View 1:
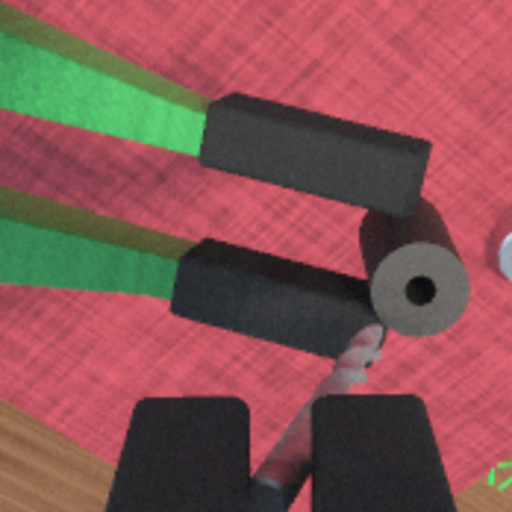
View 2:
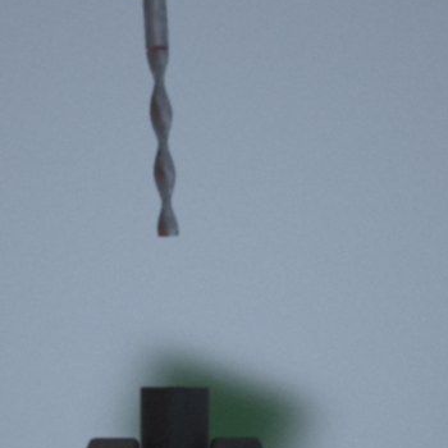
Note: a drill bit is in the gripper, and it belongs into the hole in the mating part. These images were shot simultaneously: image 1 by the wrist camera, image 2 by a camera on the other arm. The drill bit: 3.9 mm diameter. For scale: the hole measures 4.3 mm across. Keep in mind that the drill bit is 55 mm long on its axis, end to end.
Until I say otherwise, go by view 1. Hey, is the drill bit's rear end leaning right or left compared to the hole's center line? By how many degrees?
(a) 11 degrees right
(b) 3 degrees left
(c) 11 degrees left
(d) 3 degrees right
c
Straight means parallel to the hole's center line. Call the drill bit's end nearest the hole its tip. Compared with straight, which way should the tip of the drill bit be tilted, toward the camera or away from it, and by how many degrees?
Toward the camera, 9°
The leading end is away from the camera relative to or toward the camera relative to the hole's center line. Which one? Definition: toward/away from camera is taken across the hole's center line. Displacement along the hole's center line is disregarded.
toward
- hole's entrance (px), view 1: (420, 290)
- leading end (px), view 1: (372, 339)
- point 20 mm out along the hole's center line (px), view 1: (437, 341)
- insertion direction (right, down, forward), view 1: [-0.05, -0.31, 0.95]
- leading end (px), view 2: (168, 236)
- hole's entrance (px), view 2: (174, 386)
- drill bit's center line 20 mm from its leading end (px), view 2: (161, 116)
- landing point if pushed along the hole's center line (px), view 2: (168, 387)
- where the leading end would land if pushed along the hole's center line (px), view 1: (358, 270)
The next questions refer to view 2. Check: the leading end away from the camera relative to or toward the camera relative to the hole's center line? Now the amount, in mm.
toward, 8.9 mm
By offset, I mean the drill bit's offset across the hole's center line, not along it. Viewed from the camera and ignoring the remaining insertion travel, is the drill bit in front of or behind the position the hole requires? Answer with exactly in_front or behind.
in_front
